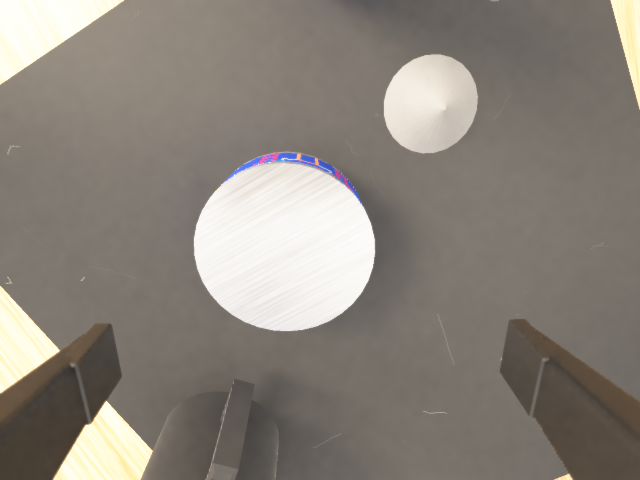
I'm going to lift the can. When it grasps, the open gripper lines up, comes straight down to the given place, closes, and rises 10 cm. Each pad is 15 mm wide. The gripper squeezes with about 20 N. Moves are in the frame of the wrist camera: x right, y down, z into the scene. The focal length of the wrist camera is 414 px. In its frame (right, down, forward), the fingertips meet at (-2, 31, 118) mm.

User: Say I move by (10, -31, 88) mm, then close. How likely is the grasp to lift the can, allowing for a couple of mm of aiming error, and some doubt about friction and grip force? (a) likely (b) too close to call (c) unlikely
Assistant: c

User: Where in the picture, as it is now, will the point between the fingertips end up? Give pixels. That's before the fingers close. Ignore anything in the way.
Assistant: (334, 240)

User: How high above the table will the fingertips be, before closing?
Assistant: 23 mm

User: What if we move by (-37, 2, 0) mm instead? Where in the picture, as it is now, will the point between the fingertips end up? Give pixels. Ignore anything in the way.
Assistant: (182, 354)

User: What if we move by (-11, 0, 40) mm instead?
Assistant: (286, 320)
